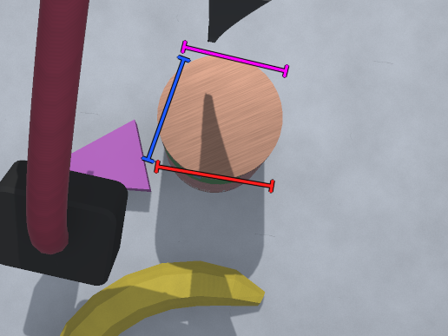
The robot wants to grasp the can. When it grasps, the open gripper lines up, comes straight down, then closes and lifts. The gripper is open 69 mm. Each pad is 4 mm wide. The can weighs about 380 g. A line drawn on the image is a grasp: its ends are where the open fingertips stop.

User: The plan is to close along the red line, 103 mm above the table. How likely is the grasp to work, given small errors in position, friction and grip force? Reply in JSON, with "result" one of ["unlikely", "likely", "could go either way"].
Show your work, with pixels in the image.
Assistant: Open fingertips: (157, 166) and (271, 186)
Way in: clear.
The fingers overlap it by 7 mm from their tips.
They meet a corner or a slope.
That's too steep for friction to hold.
Answer: {"result": "unlikely"}
